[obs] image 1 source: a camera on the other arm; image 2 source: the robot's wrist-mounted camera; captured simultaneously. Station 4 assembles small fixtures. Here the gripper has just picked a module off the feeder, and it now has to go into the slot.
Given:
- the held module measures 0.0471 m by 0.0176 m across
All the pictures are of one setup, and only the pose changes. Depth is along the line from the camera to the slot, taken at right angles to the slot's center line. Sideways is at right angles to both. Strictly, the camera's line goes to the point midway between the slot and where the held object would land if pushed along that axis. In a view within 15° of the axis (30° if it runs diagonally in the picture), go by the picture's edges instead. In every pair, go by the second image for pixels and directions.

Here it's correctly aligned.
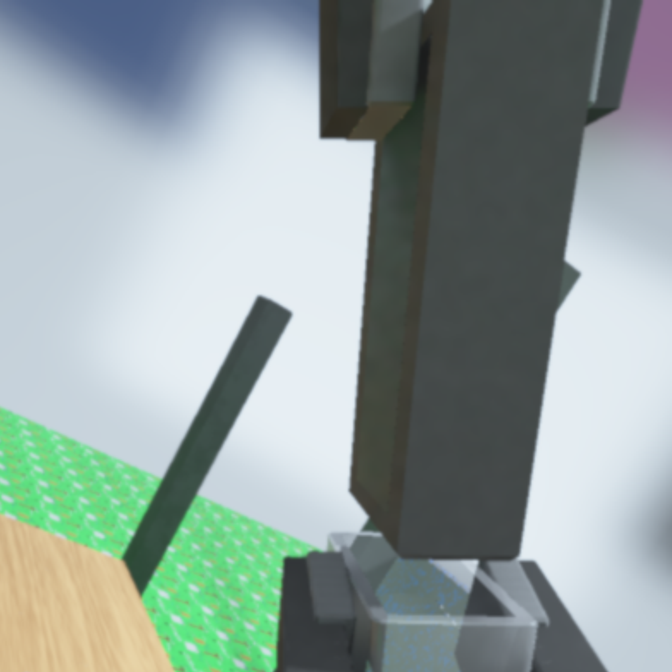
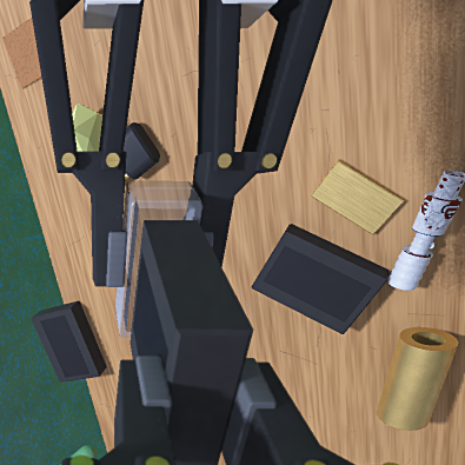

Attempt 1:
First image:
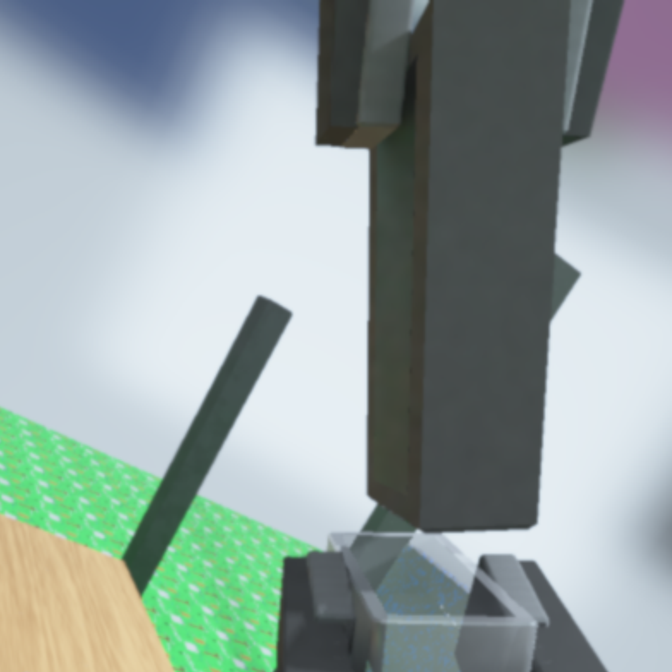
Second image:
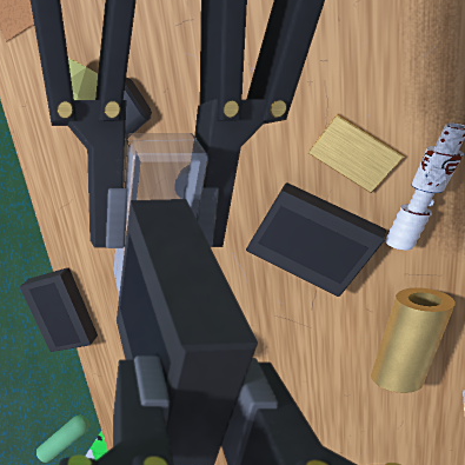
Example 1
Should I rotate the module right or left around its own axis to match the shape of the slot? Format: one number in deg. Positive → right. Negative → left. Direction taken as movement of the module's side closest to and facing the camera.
0
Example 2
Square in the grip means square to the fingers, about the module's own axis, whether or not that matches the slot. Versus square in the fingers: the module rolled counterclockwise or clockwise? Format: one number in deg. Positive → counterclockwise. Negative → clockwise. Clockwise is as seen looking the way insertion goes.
0
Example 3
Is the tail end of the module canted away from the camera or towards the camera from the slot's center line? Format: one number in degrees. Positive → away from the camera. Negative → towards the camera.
6
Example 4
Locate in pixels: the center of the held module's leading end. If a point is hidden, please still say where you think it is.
[147, 263]
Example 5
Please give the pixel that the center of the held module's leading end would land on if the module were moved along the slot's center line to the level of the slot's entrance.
[144, 252]

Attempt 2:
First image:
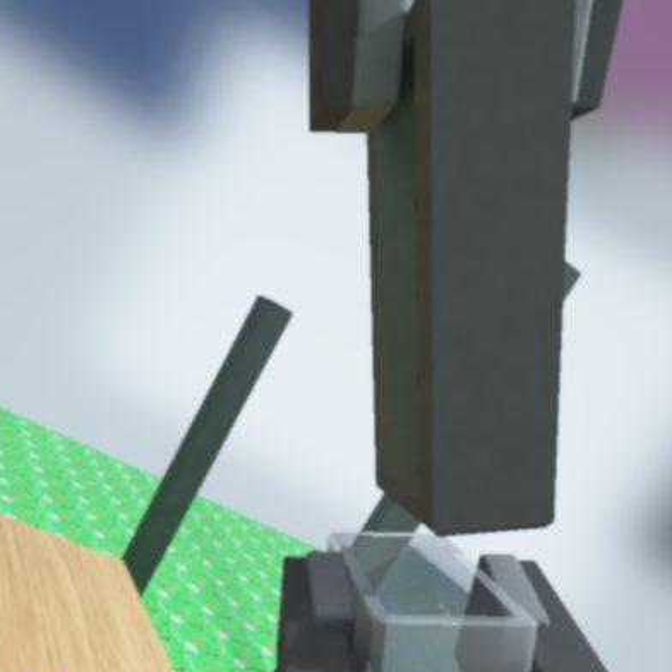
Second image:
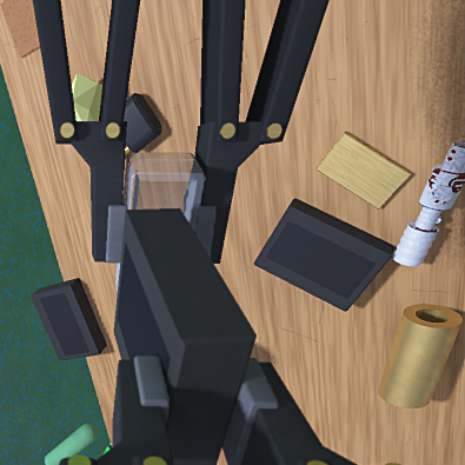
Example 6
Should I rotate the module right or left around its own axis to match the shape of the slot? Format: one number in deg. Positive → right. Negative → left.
0
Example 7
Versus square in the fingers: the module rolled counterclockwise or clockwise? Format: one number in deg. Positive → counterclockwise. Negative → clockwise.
0
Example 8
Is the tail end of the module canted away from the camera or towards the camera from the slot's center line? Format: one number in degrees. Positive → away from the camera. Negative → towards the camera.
4
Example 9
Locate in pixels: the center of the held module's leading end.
[143, 273]
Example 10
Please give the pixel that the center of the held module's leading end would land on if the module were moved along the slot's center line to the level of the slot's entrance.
[140, 260]

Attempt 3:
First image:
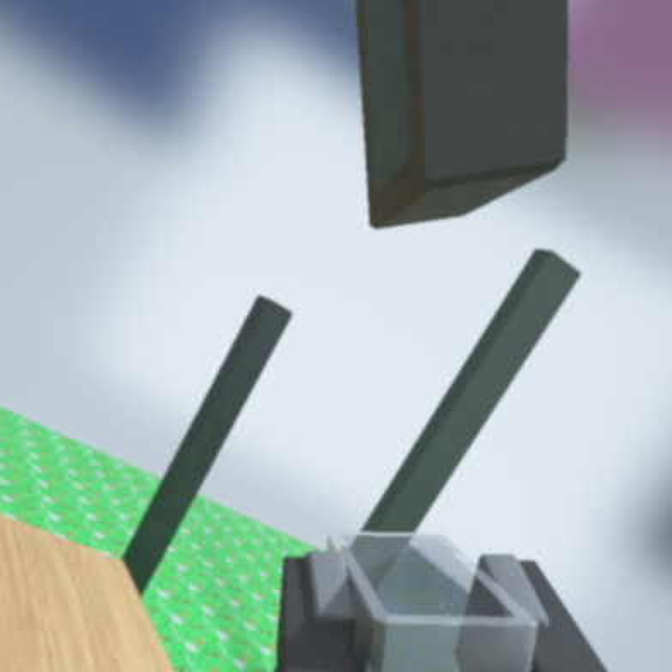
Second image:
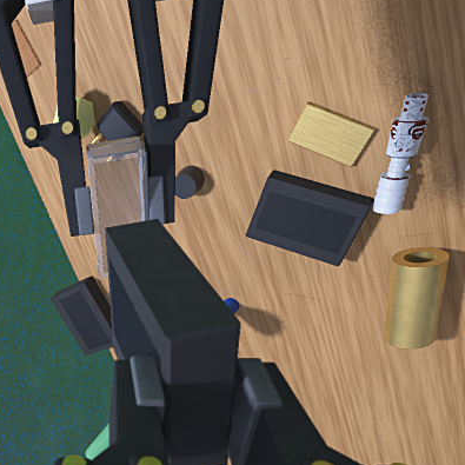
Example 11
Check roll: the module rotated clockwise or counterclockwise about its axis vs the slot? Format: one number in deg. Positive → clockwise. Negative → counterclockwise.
1
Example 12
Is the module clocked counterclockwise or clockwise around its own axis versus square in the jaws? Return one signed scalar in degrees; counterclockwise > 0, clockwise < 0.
8
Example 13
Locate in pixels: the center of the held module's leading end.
[133, 286]
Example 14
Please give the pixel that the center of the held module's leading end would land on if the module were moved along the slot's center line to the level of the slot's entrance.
[121, 227]

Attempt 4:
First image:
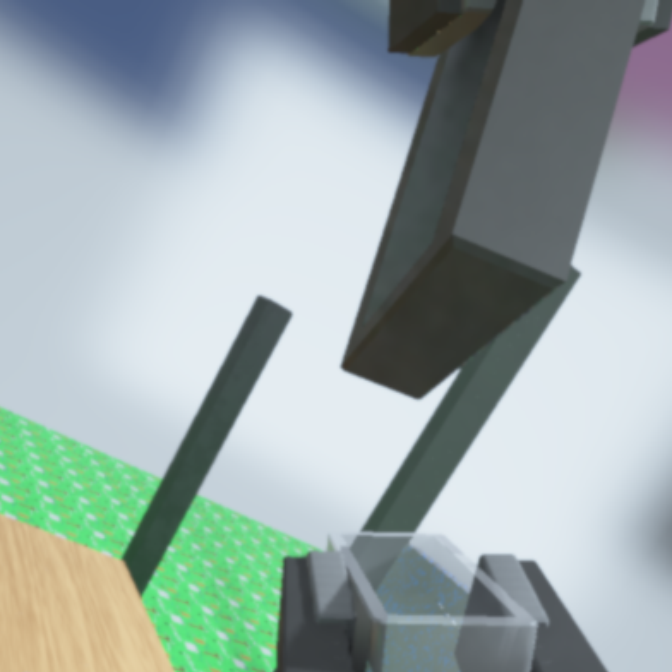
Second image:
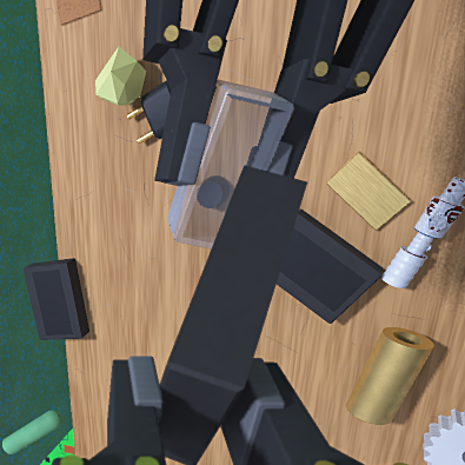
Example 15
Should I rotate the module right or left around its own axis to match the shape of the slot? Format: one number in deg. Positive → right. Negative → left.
6
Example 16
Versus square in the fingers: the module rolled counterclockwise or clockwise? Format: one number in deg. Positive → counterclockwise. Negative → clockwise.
0
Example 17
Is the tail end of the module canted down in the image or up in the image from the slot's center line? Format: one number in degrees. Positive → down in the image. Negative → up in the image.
23
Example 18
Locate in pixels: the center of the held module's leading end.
[249, 233]
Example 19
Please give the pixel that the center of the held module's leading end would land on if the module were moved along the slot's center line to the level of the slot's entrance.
[222, 195]
